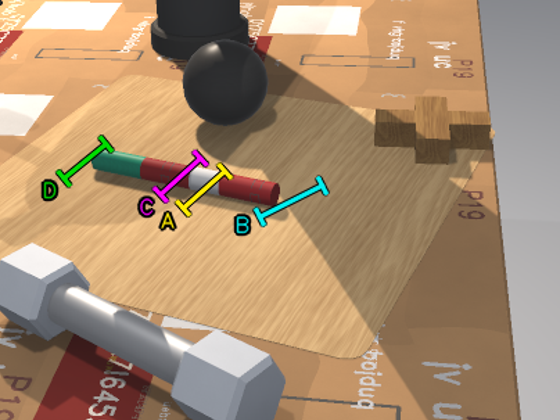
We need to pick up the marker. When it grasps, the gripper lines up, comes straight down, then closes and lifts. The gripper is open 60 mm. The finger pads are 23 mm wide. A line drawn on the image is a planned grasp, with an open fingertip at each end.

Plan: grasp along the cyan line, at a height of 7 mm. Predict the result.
A finger catches its edge, and pushes it aside.
